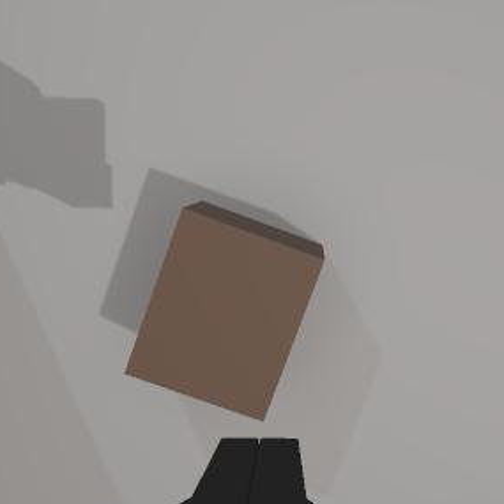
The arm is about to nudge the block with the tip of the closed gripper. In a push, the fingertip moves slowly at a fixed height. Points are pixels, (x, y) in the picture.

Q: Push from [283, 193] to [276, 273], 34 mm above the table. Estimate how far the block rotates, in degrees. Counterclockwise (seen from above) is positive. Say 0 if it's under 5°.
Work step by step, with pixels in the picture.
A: In the picture, it goes mostly down.
The center of mass is at [230, 304]. Projected to the push's height, it's at [225, 314].
The push's line passes right of the center of mass.
Pushing down, right of the center of mass, turns it clockwise.
Answer: -12
